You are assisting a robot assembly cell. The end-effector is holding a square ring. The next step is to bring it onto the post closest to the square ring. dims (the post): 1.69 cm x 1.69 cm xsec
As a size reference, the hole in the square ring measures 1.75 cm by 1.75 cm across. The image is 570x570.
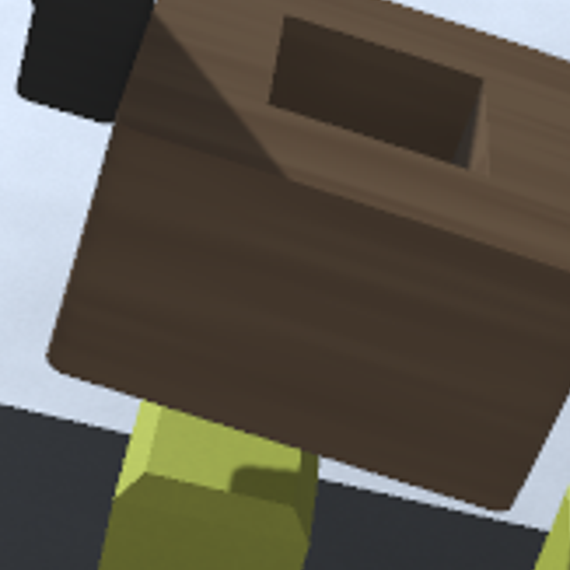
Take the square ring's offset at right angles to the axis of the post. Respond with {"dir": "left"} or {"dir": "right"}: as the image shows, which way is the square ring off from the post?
{"dir": "right"}
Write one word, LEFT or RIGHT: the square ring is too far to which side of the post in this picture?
RIGHT
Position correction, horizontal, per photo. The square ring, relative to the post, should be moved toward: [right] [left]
Left
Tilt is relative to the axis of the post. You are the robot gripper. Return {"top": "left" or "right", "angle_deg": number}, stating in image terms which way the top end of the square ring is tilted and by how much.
{"top": "right", "angle_deg": 6}
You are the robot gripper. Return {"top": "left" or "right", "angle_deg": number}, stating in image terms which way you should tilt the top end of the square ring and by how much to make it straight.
{"top": "left", "angle_deg": 6}
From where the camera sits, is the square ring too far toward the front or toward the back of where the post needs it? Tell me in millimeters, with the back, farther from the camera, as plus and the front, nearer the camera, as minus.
+3.9 mm
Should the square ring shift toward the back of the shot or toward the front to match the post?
Toward the front
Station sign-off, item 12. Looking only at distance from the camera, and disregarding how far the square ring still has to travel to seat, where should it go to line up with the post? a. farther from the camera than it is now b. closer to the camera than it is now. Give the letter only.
b
